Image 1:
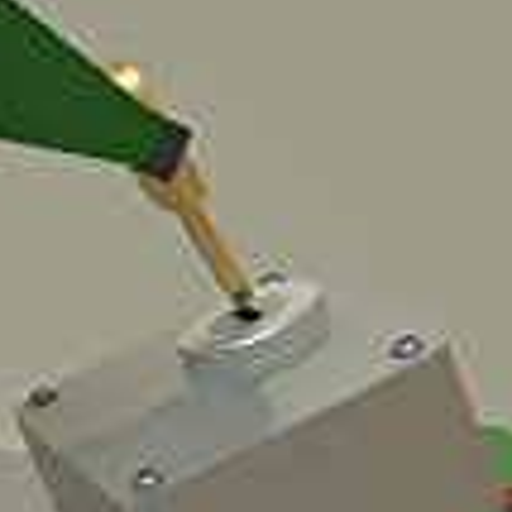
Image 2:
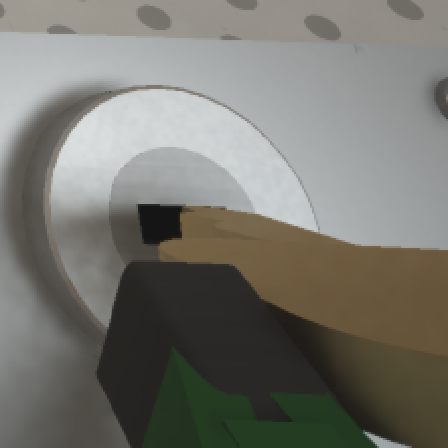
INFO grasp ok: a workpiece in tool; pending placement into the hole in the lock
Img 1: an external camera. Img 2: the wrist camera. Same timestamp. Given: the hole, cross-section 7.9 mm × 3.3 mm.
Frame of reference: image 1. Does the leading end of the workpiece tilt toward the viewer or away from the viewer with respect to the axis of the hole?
toward

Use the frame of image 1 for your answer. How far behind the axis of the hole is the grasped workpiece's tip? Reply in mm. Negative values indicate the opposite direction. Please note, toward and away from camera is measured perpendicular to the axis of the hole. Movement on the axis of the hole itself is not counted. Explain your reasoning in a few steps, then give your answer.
Image 1: leading end at [244, 303], hole at [247, 314]
Image 2: leading end at [196, 223], hole at [184, 225]
Let g be the gap along the axis, d the offset away from image 1's camera, and s the offset to the right in image 1
s ≈ 0.2 mm
In image 1 it looks 1.9 mm out along the axis: 0.95 g + 0.3 d = 1.9
In image 2 it looks 0.9 mm out along the axis: 0.49 g - 0.85 d + 0.19 s = 0.9
Solving: g = 2.0 mm, d = 0.1 mm
=> 0.1

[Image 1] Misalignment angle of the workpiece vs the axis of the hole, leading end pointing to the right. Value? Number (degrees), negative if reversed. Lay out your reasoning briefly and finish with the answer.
Leading end at [244, 303]
30 mm back along its center line: [145, 141]
If it were straight, that would be at [173, 130]
The difference has a component of 31.3 px to the left
At about 6.53 px/mm, that's 31.3 / 6.53 = 4.8 mm
Its rear end leans asin(4.8 / 30) = 9° that way, so its leading end points to the right
=> 9
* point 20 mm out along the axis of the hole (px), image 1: [200, 200]
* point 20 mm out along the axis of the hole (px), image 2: [352, 237]
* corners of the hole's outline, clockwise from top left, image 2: [136, 203], [225, 207], [232, 247], [143, 244]
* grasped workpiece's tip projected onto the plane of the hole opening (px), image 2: [183, 222]
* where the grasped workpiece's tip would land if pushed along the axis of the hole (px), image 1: [248, 314]
